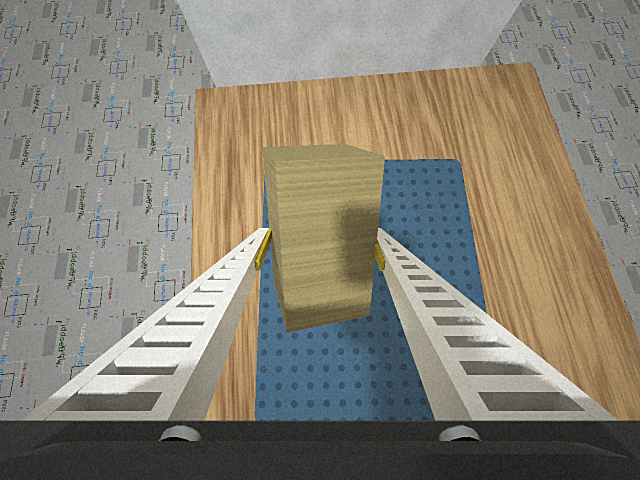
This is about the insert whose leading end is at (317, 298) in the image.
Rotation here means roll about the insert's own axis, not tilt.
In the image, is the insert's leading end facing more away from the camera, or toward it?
Away
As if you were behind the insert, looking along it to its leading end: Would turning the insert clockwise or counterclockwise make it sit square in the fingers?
Clockwise
